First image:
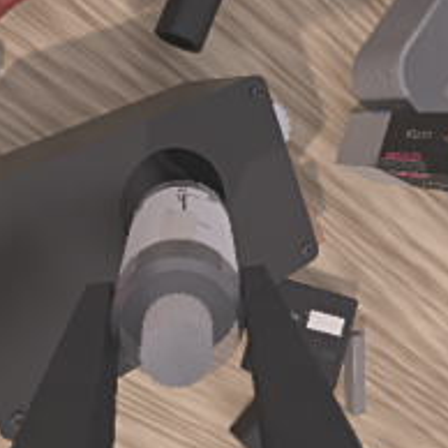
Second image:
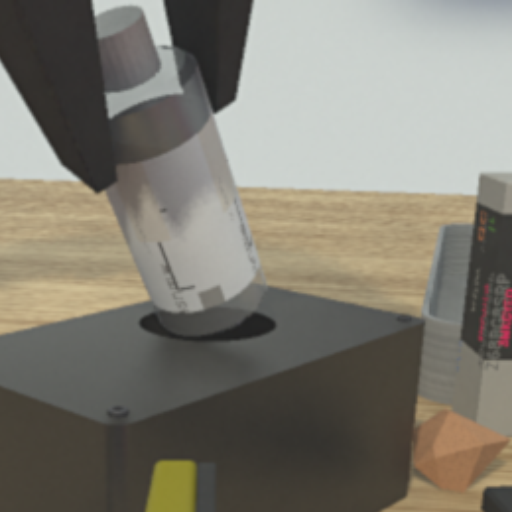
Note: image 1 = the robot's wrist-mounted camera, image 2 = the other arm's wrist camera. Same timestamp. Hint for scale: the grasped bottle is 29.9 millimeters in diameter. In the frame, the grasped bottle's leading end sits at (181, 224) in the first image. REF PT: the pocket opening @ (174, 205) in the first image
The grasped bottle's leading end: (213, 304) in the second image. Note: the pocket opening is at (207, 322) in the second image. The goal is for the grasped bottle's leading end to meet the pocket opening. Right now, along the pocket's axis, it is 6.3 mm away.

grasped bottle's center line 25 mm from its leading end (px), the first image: (180, 255)
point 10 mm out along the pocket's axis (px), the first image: (188, 209)
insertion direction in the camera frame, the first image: [-0.48, 0.01, 0.88]
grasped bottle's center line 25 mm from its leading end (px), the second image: (184, 224)
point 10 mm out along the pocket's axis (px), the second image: (208, 286)
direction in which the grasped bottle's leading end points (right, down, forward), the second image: [0.29, 0.67, 0.68]
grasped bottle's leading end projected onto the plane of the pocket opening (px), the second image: (213, 327)
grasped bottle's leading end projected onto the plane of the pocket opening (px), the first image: (172, 221)

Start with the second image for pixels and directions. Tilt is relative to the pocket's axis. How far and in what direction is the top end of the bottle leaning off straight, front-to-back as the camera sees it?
22° toward the camera

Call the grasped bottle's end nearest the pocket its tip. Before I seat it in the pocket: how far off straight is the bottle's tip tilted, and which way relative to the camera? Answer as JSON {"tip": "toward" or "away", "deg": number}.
{"tip": "away", "deg": 22}

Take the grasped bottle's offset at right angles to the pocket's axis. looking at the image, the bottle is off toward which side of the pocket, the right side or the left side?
the right side

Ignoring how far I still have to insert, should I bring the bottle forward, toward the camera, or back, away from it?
I should bring it back.

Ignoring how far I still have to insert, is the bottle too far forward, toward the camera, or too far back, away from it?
It's too far forward.

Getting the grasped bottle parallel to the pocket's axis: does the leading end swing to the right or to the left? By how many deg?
18 degrees left

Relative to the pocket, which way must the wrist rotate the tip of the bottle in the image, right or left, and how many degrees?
Left, 18 degrees

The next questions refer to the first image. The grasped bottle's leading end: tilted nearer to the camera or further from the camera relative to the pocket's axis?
further

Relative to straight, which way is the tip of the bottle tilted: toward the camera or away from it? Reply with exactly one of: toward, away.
away
